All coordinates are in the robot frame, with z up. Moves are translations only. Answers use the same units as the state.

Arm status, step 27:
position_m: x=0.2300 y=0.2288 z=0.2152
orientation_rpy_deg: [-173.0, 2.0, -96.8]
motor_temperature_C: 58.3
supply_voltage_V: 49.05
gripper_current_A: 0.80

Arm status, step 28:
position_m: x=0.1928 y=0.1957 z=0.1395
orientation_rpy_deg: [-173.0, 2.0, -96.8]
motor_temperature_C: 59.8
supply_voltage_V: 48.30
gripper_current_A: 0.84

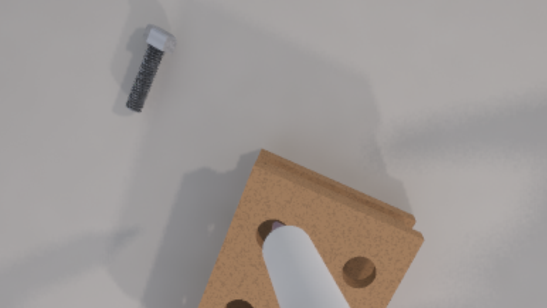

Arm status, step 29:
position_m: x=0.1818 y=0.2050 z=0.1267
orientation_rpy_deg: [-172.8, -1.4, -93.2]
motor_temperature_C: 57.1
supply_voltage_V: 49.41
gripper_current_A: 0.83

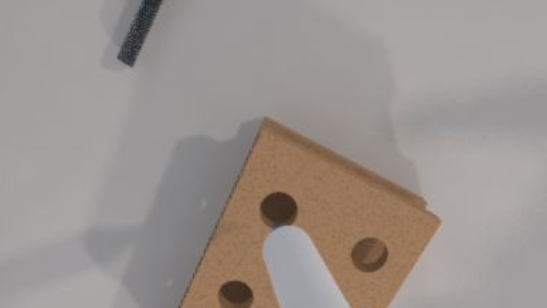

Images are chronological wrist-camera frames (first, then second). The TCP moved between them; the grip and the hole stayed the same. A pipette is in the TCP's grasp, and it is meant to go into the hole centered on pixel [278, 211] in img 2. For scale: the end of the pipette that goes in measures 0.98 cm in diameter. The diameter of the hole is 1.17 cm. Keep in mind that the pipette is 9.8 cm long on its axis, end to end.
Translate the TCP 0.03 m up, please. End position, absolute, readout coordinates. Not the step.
x=0.1818 y=0.2050 z=0.1567
